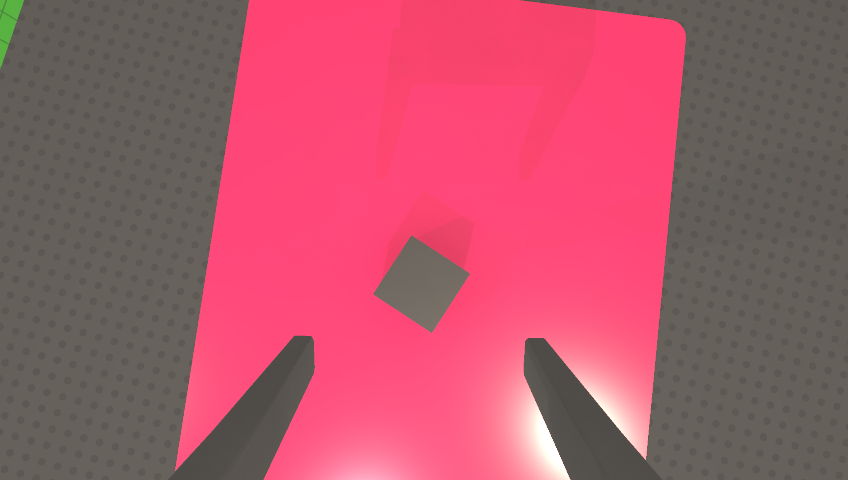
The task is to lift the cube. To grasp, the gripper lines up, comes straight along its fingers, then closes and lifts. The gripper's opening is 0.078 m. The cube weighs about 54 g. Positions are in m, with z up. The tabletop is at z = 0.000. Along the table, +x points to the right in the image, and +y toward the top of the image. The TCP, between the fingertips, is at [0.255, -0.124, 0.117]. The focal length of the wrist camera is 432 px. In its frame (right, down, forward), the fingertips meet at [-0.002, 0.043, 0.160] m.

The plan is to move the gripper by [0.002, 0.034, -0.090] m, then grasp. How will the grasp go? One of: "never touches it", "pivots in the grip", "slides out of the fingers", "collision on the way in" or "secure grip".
secure grip

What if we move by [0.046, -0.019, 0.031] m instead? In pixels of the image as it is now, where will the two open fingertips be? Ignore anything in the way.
[443, 438] and [704, 440]

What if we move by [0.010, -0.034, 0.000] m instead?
[339, 446] and [551, 448]

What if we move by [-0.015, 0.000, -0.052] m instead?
[309, 331] and [468, 333]
